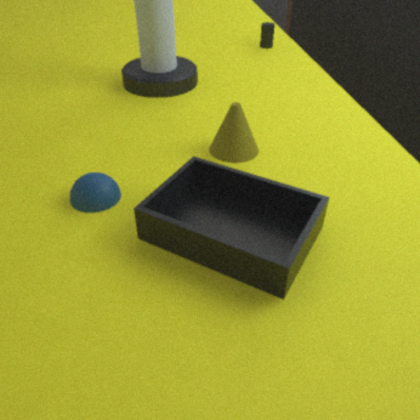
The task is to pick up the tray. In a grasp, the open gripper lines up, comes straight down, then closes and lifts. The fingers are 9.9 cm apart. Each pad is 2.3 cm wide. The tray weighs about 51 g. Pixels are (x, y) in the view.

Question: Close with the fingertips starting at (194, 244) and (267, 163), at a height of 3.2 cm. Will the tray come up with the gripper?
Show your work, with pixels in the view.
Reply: Way in: clear.
Between the pads: nothing. They close 0.6 cm short of it.
Answer: No.
